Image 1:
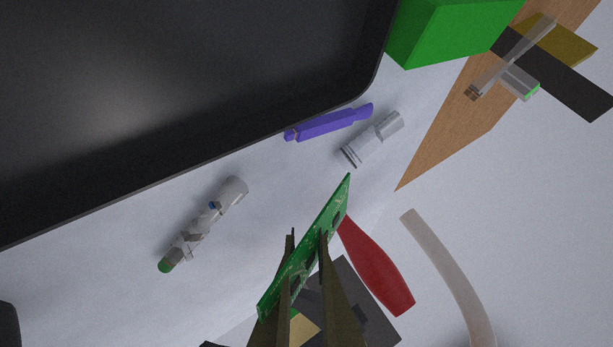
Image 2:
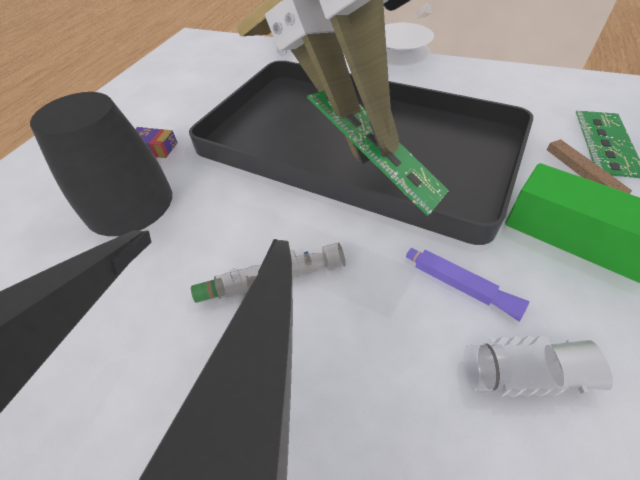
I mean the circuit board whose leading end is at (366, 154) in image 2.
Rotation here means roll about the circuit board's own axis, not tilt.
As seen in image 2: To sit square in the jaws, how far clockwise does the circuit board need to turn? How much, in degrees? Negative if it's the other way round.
29
